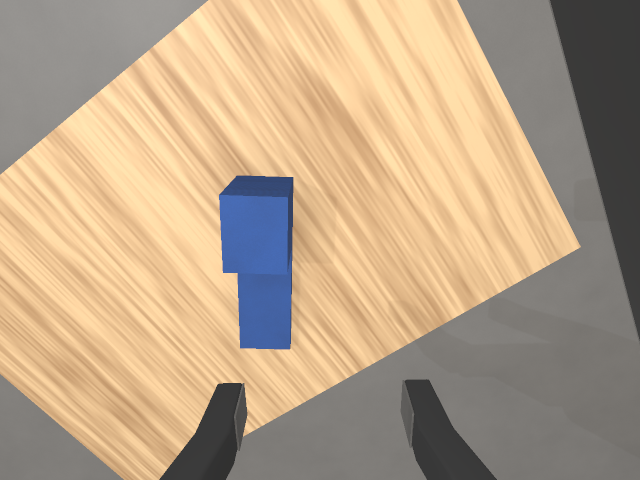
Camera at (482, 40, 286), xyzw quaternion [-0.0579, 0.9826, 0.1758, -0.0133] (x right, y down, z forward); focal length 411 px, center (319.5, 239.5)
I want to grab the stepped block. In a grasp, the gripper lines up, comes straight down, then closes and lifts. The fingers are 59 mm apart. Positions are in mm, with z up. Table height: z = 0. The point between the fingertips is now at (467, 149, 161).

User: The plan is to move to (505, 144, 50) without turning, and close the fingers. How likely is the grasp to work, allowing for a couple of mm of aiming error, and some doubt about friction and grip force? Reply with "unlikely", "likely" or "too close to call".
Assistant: likely

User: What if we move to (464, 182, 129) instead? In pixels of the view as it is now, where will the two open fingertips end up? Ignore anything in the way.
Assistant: (259, 407) and (381, 404)
